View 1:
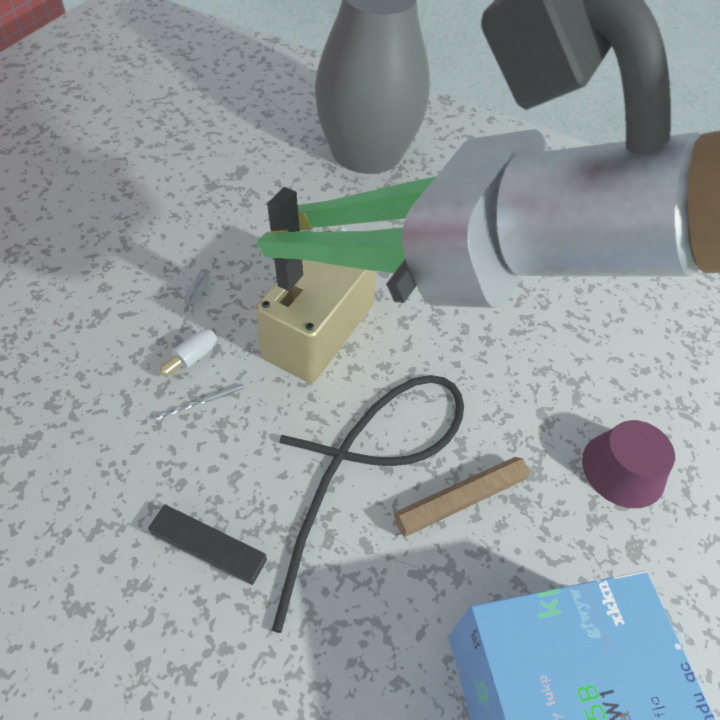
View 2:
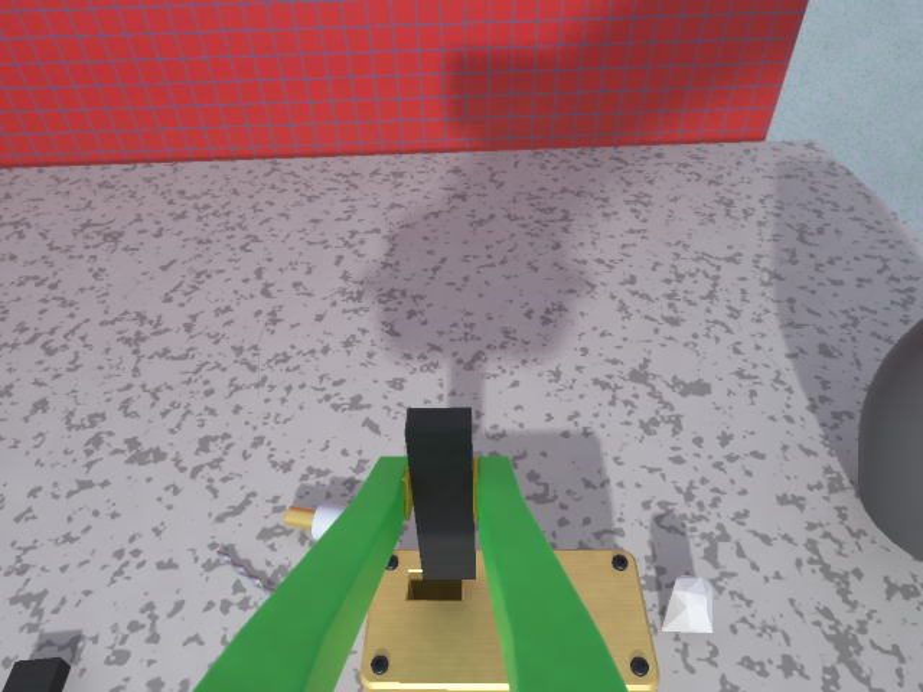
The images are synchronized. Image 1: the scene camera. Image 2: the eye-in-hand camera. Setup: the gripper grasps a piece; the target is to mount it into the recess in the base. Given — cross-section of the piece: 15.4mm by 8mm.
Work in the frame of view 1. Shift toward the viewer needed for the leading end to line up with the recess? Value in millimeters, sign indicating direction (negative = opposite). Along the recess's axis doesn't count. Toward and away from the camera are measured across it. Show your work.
View 1: leading end at (290, 281), recess at (289, 294)
View 2: leading end at (449, 568), recess at (435, 584)
Let g be the gap along the axis, d the offset away from view 1's camera, and s the offset to the right in view 1
s ≈ 1.1 mm
In view 1 it looks 7.8 mm out along the axis: 0.66 g + 0.75 d = 7.8
In view 2 it looks 4.7 mm across the axis (right is positive): 0.89 d + 0.45 s = 4.7
Solving: g = 6.4 mm, d = 4.7 mm
Answer: +4.7

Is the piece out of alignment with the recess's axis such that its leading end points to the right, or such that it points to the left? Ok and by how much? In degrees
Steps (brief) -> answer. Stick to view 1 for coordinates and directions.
Leading end at (290, 281)
50 mm back along its center line: (283, 215)
If it were straight, that would be at (288, 217)
The difference has a component of 4.5 px to the left
At about 1.91 px/mm, that's 4.5 / 1.91 = 2.4 mm
Its top leans asin(2.4 / 50) = 3° that way, so its leading end points to the right
Answer: right, 3°

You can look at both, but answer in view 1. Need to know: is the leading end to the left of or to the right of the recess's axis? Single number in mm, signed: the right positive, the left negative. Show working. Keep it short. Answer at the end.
Leading end at (290, 281), recess at (289, 294)
Gap along the axis ≈ 6.3 mm
Pushed straight in, it lands at (291, 288)
Its miss has a component of 1.8 px to the right
Scale that way ≈ 1.69 px/mm
Offset = 1.8 / 1.69 = 1.1 mm
Answer: +1.1

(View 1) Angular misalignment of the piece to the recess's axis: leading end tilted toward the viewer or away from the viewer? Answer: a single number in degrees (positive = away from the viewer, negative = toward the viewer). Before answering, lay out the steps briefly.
If it were straight, the piece would be seen about 42° from end-on
It's seen about 44° from end-on
Its top leans 44 - 42 = 2° away from the viewer, so its leading end points toward the viewer
Answer: -2
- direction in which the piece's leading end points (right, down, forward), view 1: [0.00, 0.60, 0.80]
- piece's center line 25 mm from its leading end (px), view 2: (445, 517)
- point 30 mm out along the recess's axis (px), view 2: (429, 530)
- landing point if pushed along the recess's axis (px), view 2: (450, 579)

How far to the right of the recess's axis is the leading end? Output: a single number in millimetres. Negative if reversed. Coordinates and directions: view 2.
+4.7

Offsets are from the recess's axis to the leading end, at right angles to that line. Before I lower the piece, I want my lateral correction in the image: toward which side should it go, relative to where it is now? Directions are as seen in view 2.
The left.

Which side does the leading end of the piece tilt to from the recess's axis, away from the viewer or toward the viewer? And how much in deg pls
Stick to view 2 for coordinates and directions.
toward, 3°

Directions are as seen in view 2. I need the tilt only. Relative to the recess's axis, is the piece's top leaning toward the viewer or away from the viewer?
away

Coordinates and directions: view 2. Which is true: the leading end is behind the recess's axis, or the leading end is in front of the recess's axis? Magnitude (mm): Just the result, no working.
behind, 1.3 mm

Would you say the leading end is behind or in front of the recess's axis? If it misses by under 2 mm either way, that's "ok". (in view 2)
ok
